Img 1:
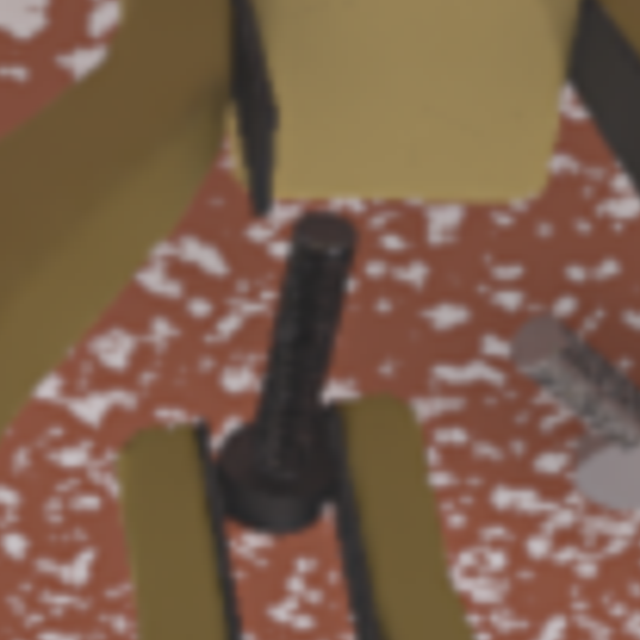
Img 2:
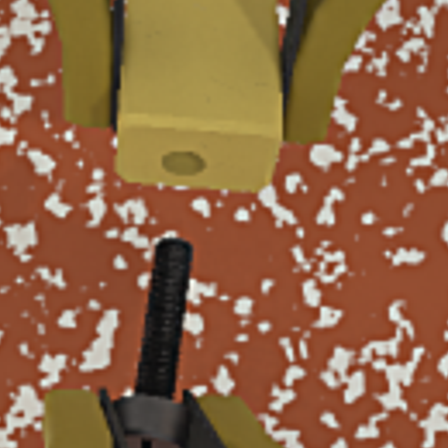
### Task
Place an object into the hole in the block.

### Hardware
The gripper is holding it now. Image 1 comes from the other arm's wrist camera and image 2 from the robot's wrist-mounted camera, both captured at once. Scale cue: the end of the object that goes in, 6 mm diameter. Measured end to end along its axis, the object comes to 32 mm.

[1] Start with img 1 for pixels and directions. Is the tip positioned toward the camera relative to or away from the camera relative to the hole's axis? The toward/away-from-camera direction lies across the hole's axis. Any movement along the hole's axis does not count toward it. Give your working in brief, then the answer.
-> Img 1: tip at [326, 227], hole at [353, 139]
Img 2: tip at [174, 246], hole at [183, 163]
Let g be the gap along the axis, d the offset away from img 1's camera, and s the offset to the right in img 1
s ≈ -1.4 mm
In img 1 it looks 7.9 mm out along the axis: 0.86 g - 0.51 d = 7.9
In img 2 it looks 12.5 mm out along the axis: 0.82 g + 0.56 d - 0.07 s = 12.5
Solving: g = 11.9 mm, d = 4.7 mm
Final answer: away
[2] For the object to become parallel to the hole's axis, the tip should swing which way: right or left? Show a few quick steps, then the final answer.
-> Tip at [326, 227]
30 mm back along its center line: [272, 482]
If it were straight, that would be at [295, 485]
The difference has a component of 23.6 px left
At about 10.48 px/mm, that's 23.6 / 10.48 = 2.3 mm
Its back end leans asin(2.3 / 30) = 4° that way, so its tip points right
Final answer: left
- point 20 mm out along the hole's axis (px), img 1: [329, 335]
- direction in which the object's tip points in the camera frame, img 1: [0.12, -0.90, -0.43]
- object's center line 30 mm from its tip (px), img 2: [148, 432]
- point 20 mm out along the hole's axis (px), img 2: [178, 278]
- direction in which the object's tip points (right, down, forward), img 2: [0.18, -0.92, 0.35]
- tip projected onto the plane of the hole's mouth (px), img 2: [177, 180]
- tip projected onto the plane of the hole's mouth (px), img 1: [340, 109]
